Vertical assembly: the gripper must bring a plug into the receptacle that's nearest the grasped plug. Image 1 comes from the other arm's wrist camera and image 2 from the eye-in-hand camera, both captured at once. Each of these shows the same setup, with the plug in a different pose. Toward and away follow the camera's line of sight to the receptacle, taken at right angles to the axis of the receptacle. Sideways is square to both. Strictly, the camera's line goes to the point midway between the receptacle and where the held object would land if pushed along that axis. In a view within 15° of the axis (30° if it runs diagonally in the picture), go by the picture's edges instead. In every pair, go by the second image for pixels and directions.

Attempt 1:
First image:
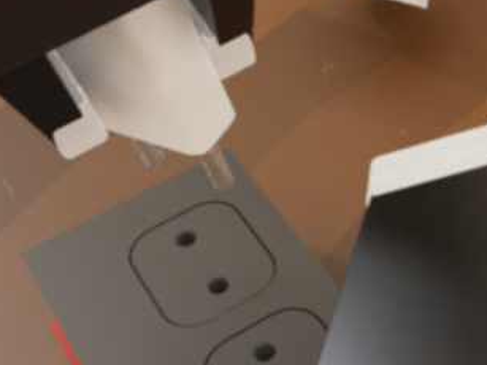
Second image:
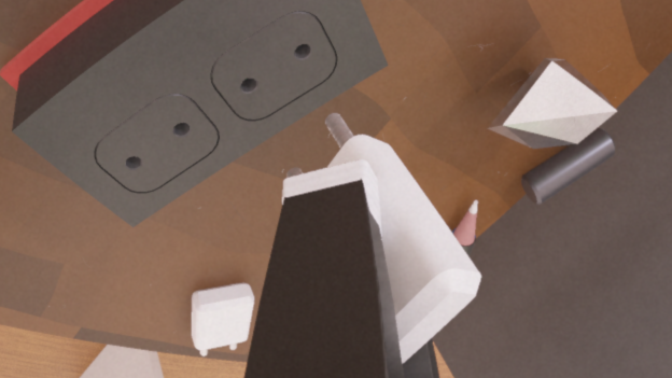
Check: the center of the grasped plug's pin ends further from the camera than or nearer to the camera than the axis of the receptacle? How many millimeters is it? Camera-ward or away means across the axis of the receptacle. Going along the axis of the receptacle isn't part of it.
6.4 mm further
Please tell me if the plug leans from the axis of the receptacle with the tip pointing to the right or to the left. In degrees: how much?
0.2 degrees right
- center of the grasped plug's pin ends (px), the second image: (312, 146)
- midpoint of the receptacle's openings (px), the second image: (276, 68)
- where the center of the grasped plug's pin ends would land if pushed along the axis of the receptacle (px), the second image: (278, 86)

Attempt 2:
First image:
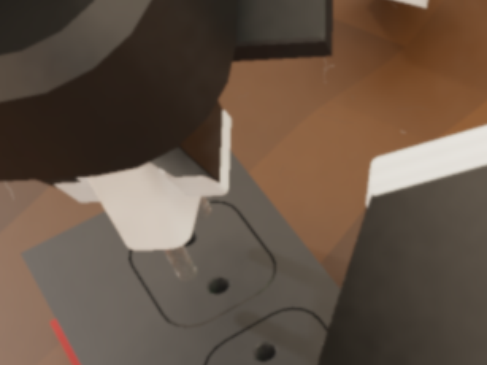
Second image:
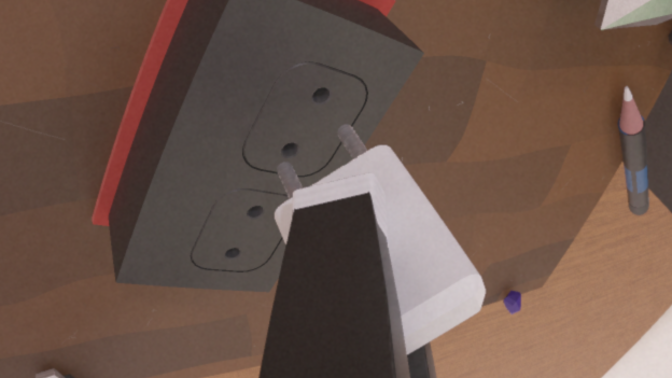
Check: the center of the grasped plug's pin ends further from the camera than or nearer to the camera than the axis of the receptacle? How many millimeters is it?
1.6 mm further
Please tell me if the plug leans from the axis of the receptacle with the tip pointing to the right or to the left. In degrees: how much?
0.0 degrees
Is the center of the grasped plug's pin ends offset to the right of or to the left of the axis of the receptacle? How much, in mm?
1.4 mm left
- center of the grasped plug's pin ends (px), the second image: (313, 148)
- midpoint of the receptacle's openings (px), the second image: (305, 124)
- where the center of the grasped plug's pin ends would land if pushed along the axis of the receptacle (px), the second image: (303, 130)
